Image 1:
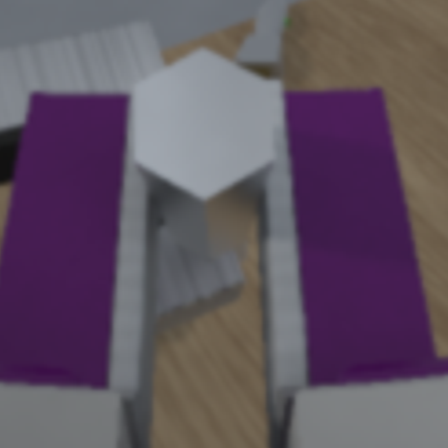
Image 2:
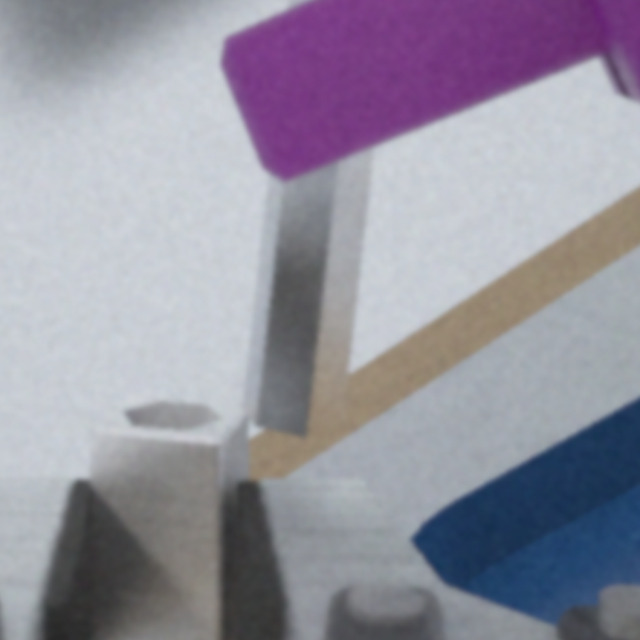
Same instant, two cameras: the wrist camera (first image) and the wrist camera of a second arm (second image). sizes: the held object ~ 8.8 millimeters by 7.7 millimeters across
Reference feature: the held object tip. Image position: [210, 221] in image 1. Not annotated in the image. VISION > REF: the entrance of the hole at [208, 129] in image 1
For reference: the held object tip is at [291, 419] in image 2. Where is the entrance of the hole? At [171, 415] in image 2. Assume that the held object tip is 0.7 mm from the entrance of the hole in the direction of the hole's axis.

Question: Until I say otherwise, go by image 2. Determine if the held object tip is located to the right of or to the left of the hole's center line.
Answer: right

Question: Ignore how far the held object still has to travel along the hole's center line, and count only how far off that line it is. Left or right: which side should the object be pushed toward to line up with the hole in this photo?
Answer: left

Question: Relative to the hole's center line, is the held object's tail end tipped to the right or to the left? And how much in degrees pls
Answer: right, 6°

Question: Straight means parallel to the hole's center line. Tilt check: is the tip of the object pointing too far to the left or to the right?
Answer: left

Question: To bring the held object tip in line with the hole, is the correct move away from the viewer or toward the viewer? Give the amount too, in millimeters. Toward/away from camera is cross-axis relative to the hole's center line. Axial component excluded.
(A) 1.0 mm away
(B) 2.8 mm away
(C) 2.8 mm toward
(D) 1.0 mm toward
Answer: B

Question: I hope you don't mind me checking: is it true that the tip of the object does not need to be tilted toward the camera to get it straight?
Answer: No

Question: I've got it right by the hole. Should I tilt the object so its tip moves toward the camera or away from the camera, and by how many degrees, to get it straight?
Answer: Tip toward the camera, 2°

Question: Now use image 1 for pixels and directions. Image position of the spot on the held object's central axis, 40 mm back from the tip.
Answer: [205, 150]

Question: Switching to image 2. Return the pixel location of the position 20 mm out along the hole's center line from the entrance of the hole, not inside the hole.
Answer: [171, 189]

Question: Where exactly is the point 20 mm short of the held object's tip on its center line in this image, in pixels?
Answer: [317, 188]

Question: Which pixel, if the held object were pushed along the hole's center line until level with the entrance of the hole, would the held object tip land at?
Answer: [291, 426]

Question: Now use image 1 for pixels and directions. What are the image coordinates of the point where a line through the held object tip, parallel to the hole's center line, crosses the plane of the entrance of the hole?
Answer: [210, 222]
